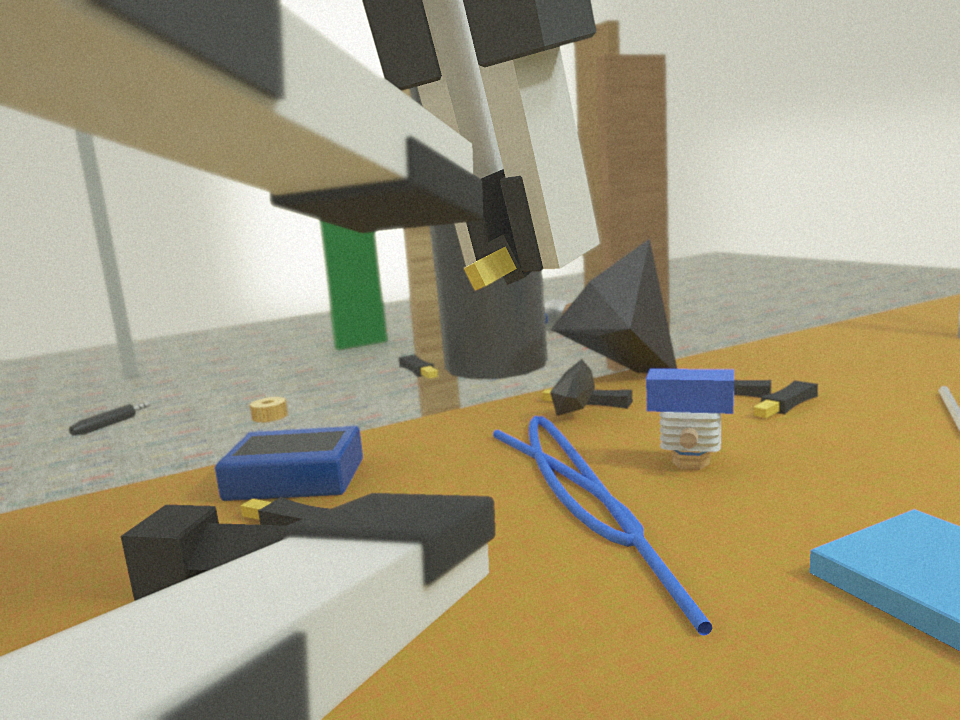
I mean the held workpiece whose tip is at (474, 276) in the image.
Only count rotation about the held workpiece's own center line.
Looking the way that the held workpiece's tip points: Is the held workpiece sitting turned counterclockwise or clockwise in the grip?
clockwise
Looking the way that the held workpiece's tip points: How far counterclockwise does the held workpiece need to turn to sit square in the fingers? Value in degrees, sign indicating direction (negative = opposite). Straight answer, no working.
18
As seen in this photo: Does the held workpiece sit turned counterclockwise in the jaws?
yes
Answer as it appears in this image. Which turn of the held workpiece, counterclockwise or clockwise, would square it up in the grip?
clockwise
